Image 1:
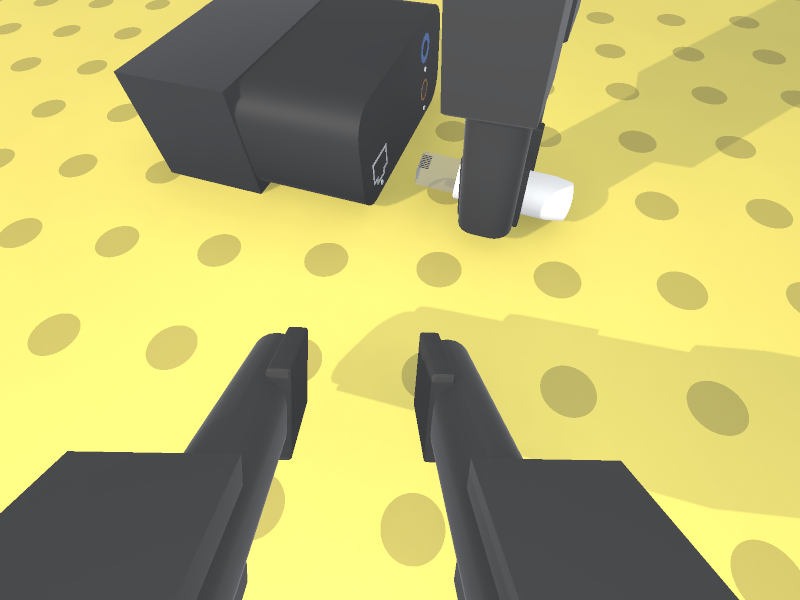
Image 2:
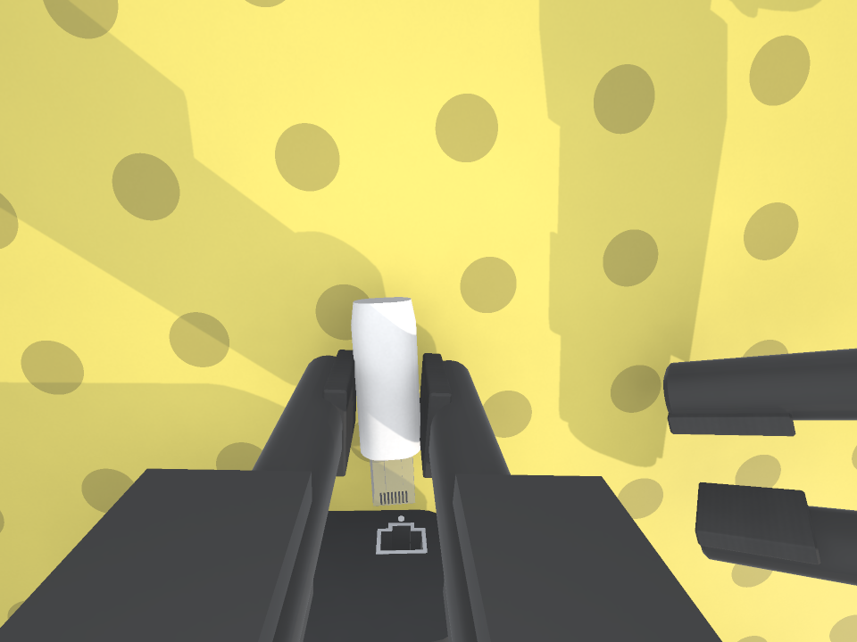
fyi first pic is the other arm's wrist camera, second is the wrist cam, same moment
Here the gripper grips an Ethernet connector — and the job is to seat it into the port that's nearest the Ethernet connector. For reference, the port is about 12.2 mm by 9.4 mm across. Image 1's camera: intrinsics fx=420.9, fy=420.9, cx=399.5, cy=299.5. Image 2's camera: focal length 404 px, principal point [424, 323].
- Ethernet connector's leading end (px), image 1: [419, 167]
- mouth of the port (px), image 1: [380, 164]
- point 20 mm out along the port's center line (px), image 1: [429, 174]
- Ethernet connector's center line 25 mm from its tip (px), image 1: [483, 182]
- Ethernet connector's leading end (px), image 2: [394, 497]
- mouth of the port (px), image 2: [401, 540]
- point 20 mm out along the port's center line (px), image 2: [403, 481]
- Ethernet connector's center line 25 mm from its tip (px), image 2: [389, 414]
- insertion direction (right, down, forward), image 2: [-0.03, 0.97, 0.26]
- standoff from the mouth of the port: 15 mm
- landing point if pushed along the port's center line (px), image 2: [393, 541]
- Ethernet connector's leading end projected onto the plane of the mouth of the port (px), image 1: [382, 159]

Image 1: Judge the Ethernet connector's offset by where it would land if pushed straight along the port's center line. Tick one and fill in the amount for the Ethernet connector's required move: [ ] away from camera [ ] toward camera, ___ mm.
Toward camera, 1 mm

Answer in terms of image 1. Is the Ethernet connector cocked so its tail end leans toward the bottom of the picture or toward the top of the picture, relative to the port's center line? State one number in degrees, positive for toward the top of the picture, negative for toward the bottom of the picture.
-1

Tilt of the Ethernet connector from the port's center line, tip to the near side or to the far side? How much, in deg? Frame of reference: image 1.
6° to the near side

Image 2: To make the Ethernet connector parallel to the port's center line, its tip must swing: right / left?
left

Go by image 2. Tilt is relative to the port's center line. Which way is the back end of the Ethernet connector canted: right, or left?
It's canted left.
